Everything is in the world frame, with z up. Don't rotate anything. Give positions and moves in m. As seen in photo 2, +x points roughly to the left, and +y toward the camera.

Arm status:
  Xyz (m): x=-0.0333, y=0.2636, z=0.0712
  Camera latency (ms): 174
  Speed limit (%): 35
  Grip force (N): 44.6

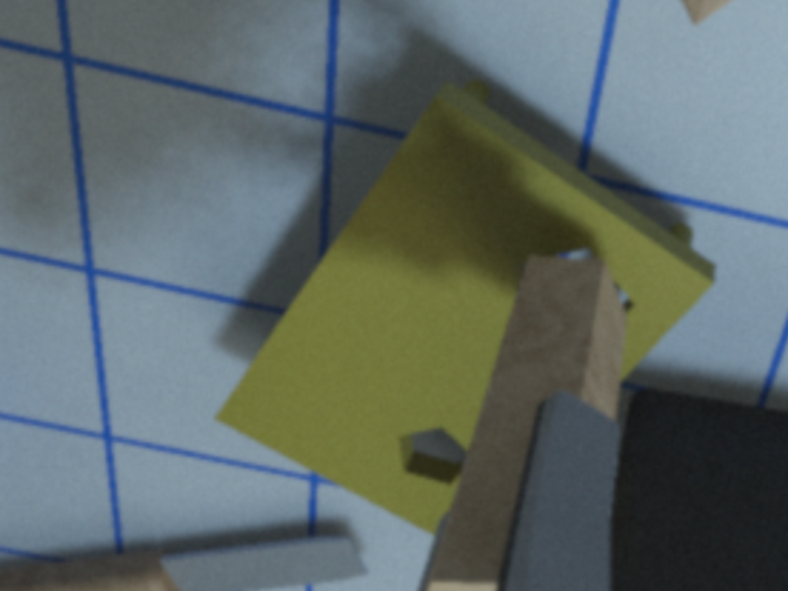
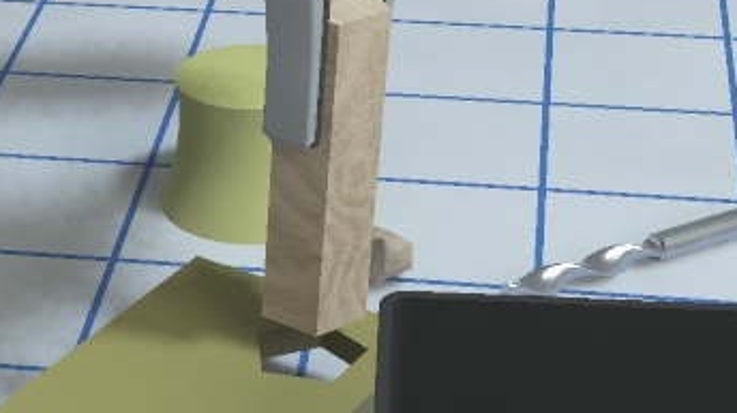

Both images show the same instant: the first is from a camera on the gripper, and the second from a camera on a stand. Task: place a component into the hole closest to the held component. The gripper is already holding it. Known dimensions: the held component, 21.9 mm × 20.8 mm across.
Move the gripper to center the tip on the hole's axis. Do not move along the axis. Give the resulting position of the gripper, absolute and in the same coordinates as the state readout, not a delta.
x=-0.0320, y=0.2690, z=0.0712

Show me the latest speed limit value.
35%
